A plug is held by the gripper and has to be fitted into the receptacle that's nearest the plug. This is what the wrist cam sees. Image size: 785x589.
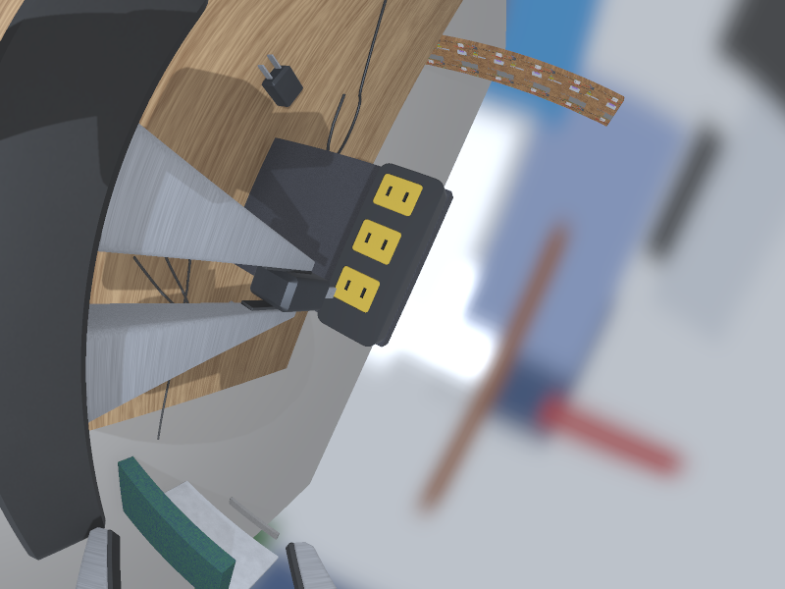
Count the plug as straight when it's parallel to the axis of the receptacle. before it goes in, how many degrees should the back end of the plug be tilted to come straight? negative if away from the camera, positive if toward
+3°
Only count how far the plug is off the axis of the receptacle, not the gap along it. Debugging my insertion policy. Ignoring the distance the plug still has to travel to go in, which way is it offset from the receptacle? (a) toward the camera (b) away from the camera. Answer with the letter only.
b
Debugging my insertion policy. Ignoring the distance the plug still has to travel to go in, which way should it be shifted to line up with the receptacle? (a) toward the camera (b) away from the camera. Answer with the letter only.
a
